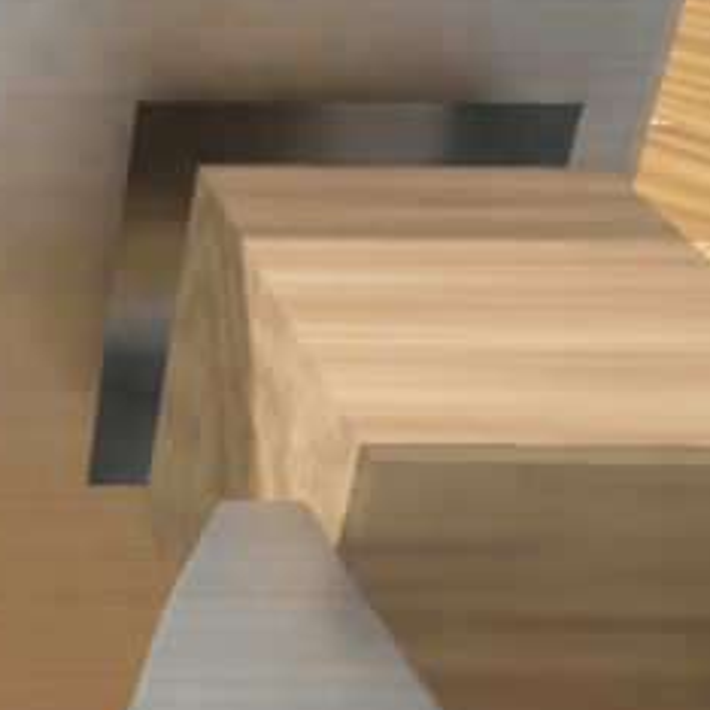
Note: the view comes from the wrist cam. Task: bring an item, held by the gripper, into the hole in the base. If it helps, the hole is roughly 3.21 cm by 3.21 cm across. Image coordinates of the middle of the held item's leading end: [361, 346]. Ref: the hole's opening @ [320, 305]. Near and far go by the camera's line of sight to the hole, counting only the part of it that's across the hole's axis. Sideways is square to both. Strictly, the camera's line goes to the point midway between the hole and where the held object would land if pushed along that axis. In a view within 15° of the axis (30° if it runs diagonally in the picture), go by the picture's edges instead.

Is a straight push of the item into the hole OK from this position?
Yes. It's lined up and straight, so slide it straight in.
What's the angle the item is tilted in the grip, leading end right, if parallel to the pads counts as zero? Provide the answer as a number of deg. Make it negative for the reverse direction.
0
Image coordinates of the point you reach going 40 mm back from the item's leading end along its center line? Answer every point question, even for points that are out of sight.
[570, 672]
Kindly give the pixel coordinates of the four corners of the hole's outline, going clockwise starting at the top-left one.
[136, 102], [584, 102], [484, 487], [86, 484]
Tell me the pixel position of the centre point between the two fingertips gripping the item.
[526, 584]
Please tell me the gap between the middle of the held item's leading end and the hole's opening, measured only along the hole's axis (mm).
8.4 mm
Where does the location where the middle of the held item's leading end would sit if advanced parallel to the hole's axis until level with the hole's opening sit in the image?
[329, 297]
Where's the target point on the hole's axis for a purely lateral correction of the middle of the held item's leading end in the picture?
[351, 354]
